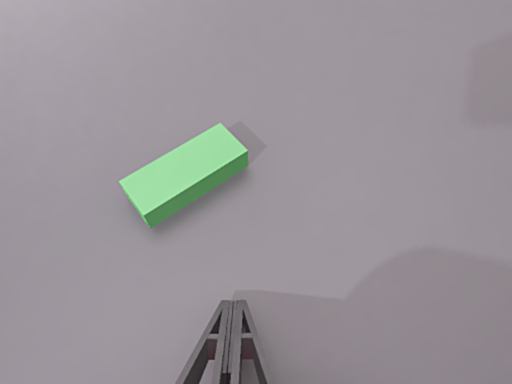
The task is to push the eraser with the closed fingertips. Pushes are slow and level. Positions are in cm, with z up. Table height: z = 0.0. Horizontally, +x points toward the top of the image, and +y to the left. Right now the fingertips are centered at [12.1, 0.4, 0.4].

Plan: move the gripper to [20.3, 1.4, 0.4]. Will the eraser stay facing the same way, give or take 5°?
No
